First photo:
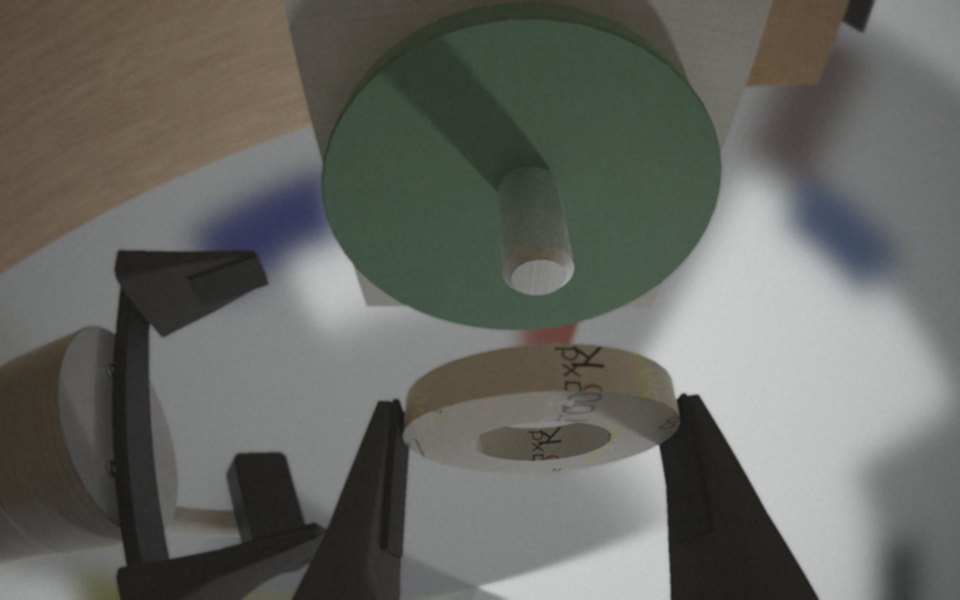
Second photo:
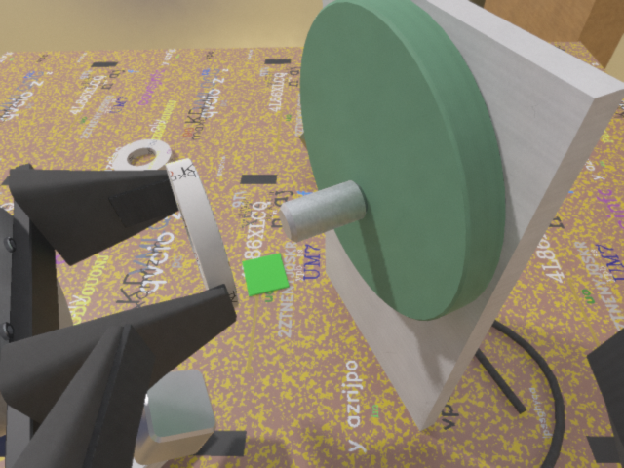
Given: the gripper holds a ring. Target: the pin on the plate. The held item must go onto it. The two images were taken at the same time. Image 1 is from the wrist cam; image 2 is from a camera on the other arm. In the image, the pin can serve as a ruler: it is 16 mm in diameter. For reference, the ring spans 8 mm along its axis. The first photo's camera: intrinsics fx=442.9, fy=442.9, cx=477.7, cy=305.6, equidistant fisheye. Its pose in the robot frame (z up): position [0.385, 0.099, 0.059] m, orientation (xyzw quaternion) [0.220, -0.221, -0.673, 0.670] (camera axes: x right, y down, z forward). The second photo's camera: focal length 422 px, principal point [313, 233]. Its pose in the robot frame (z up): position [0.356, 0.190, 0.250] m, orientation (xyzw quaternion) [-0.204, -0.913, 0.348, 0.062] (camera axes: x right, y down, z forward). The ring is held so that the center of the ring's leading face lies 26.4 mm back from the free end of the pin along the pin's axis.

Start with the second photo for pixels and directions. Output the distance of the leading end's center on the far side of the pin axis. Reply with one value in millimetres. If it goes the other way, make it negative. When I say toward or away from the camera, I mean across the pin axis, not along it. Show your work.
The second photo: leading end at [212, 233], pin at [284, 224]
The first photo: leading end at [540, 407], pin at [538, 278]
Let g be the gap along the axis, d the offset away from the second photo's camera, and s the offset downward in the second photo
s ≈ -5.4 mm
In the second photo it looks 24.5 mm out along the axis: 0.98 g + 0.2 d = 24.5
In the first photo it looks -2.1 mm across the axis (right is positive): 0.79 d - 0.61 s = -2.1
Solving: g = 26.4 mm, d = -6.8 mm
Final answer: -6.8
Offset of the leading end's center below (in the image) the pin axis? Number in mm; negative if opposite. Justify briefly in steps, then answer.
Leading end at [212, 233], pin at [284, 224]
Gap along the axis ≈ 26.4 mm
Pushed straight on, it lands at [283, 209]
Its miss has a component of 14.5 px up in the image
Scale that way ≈ 2.71 px/mm
Offset = 14.5 / 2.71 = 5.4 mm
Final answer: -5.4
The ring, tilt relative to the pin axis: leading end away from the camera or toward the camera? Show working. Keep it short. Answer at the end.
If it were straight, the ring would be seen about 88° from end-on
It's seen about 86° from end-on
Its back end leans 88 - 86 = 2° toward the camera, so its leading end points away from the camera
Final answer: Away
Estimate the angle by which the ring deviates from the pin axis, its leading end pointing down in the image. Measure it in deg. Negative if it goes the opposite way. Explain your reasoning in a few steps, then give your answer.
Leading end at [212, 233]
10 mm back along its center line: [184, 242]
If it were straight, that would be at [184, 243]
The difference has a component of 0.7 px up in the image
At about 2.95 px/mm, that's 0.7 / 2.95 = 0.2 mm
Its back end leans asin(0.2 / 10) = 1° that way, so its leading end points down in the image
Final answer: 1
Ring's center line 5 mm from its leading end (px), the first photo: [541, 430]
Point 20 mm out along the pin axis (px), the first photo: [546, 358]
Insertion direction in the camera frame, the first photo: [0.00, -0.81, 0.59]
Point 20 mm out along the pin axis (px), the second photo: [234, 242]
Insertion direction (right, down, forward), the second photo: [0.91, -0.33, 0.26]
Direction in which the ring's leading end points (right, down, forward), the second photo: [0.91, -0.31, 0.29]
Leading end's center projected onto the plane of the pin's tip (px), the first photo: [532, 302]
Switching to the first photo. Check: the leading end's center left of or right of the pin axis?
Left
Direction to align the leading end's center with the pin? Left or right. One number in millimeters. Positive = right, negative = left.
2.0
